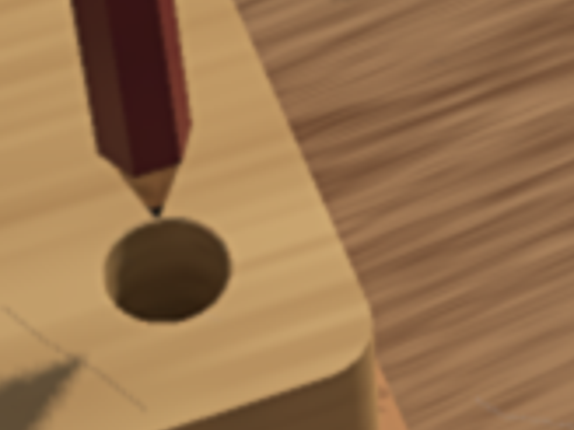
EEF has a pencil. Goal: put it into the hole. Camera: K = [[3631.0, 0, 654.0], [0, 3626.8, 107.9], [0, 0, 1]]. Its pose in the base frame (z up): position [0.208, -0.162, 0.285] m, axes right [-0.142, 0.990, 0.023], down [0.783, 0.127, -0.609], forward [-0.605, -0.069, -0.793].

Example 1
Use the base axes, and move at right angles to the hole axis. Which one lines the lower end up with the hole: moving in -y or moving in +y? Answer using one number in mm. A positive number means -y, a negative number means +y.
+0.9

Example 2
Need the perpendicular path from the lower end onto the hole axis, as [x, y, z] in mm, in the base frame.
[-2.7, -0.9, 0.0]

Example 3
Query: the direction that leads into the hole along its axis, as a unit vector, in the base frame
[0.00, 0.00, -1.00]

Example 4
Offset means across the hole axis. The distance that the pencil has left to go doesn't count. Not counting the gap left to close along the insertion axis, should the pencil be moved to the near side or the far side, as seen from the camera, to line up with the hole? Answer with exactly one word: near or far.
far

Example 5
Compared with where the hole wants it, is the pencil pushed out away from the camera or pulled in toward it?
Pulled in

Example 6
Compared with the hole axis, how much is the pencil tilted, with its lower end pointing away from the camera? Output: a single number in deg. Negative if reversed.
0

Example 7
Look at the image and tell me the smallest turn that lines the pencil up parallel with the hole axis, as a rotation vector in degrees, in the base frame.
[0, 0, 0]

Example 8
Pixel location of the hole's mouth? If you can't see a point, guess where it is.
(166, 269)

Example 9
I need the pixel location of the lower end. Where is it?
(156, 213)

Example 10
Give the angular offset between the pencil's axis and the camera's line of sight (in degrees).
36 degrees

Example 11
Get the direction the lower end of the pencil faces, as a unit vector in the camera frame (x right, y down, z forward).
[-0.02, 0.61, 0.79]

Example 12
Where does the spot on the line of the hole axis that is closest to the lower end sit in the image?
(154, 187)
